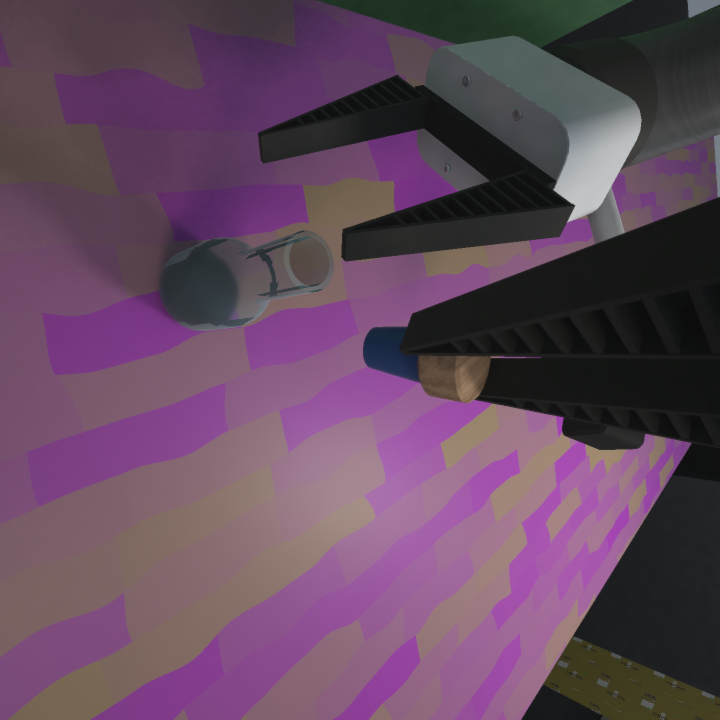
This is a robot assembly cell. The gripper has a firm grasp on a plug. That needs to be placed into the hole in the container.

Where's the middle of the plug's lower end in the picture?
(375, 347)
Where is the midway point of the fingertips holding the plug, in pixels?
(435, 357)
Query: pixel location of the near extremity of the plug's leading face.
(362, 352)
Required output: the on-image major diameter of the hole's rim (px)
51 px
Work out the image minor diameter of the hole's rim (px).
39 px
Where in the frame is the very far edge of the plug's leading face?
(386, 343)
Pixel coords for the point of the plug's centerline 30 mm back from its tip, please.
(457, 359)
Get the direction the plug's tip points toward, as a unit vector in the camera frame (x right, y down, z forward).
[-0.82, -0.13, 0.56]
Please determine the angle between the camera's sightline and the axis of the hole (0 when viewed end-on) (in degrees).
38°
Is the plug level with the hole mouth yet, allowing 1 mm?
No
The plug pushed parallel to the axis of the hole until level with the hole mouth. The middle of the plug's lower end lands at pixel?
(322, 349)
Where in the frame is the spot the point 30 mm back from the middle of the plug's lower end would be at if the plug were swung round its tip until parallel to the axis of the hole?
(447, 345)
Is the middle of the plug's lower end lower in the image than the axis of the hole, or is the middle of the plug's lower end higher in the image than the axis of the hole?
Lower
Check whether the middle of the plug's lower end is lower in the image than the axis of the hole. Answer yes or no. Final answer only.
Yes
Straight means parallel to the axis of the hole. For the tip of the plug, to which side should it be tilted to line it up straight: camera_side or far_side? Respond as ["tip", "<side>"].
["tip", "far_side"]
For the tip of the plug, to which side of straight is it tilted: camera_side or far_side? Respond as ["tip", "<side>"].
["tip", "camera_side"]
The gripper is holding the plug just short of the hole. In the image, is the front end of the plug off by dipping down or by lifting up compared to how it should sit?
up
